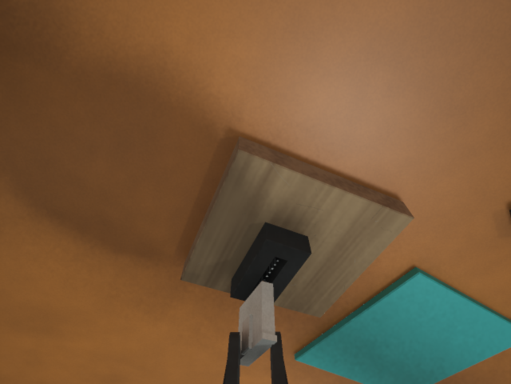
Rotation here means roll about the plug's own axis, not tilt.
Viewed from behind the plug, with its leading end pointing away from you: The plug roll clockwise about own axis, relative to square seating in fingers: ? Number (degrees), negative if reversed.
24.2

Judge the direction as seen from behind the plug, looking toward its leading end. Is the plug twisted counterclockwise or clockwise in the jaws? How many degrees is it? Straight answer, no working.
Clockwise, 24.2 degrees

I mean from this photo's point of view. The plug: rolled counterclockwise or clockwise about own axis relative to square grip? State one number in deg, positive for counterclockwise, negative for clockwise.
-24.2

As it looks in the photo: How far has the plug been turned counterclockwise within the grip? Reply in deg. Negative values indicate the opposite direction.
-24.2

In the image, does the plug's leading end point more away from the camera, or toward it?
Away
